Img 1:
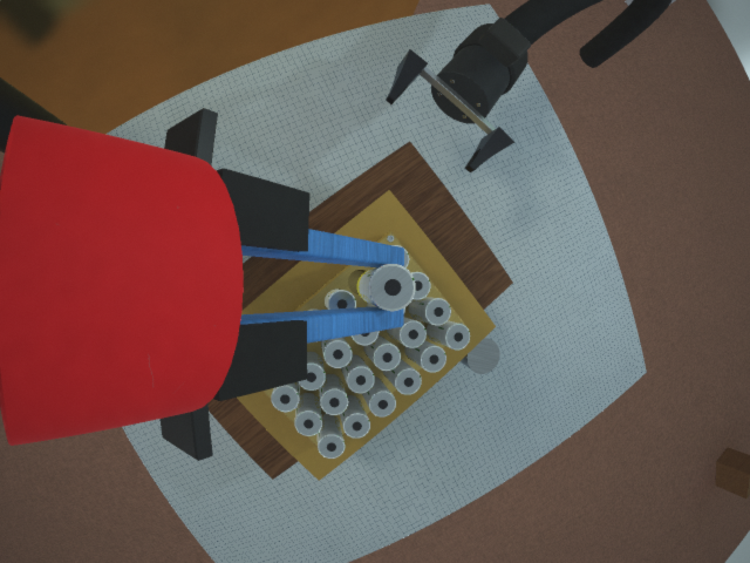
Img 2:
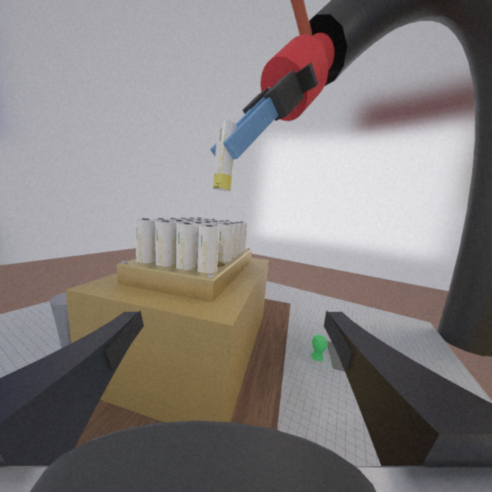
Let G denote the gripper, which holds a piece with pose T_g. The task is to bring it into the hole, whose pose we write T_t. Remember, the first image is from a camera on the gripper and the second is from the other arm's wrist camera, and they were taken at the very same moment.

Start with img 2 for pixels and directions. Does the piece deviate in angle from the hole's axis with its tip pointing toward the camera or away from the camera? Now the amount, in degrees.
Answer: Toward, 2 degrees
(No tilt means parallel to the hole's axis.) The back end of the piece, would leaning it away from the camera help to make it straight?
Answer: No
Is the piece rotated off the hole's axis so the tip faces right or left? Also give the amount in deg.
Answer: Left, 2 degrees
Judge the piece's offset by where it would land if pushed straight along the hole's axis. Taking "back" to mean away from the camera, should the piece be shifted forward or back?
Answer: forward
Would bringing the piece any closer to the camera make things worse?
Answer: No
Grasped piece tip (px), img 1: (373,286)
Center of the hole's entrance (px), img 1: (360,282)
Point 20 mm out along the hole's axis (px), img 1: (363,281)
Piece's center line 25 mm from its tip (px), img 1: (378,286)
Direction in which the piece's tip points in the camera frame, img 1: [-0.12, 0.01, 0.99]
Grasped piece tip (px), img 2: (221,189)
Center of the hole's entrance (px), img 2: (216,264)
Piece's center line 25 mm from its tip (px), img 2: (223,167)
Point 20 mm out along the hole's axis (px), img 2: (217,248)
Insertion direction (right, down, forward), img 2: [-0.08, 0.98, 0.20]
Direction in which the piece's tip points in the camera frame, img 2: [-0.12, 0.98, 0.16]
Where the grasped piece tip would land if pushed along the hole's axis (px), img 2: (217,263)
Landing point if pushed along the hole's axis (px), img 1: (356,286)
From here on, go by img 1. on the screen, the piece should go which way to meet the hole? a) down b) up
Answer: b
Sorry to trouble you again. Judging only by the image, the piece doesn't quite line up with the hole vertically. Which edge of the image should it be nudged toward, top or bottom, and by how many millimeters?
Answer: Top, 4 mm
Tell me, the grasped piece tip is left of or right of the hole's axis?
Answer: Left
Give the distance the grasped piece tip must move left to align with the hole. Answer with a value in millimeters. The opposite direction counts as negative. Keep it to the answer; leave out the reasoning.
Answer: -4
